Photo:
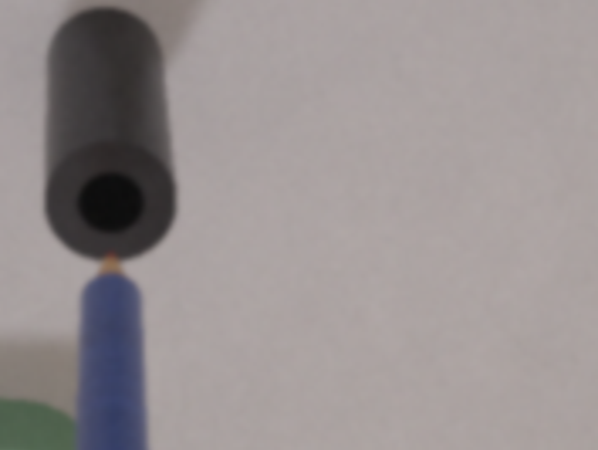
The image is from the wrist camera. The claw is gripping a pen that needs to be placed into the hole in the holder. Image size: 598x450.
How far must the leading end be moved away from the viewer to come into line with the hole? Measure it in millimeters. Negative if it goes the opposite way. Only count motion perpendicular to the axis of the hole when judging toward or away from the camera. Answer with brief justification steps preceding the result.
Leading end at [110, 255], hole at [110, 203]
Gap along the axis ≈ 8.2 mm
Pushed straight in, it lands at [109, 222]
Its miss has a component of 19.2 px away from the viewer
Scale that way ≈ 7.29 px/mm
Offset = 19.2 / 7.29 = 2.6 mm
So: -2.6
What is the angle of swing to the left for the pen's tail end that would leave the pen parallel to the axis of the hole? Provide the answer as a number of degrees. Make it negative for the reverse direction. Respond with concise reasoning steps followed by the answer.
Leading end at [110, 255]
30 mm back along its center line: [111, 373]
If it were straight, that would be at [116, 393]
The difference has a component of 3.7 px to the left
At about 9.3 px/mm, that's 3.7 / 9.3 = 0.4 mm
Its tail end leans asin(0.4 / 30) = 1° that way, so its leading end points to the right
So: -1
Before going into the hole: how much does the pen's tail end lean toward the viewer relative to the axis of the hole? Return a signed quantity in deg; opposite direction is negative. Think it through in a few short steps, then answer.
Leading end at [110, 255]
30 mm back along its center line: [111, 373]
If it were straight, that would be at [116, 393]
The difference has a component of 19.8 px toward the viewer
At about 7.83 px/mm, that's 19.8 / 7.83 = 2.5 mm
Its tail end leans asin(2.5 / 30) = 5° that way, so its leading end points away from the viewer
So: 5
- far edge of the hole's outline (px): [112, 233]
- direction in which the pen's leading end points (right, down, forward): [-0.02, -0.57, 0.82]
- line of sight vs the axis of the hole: 28°
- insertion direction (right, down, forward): [-0.04, -0.64, 0.77]
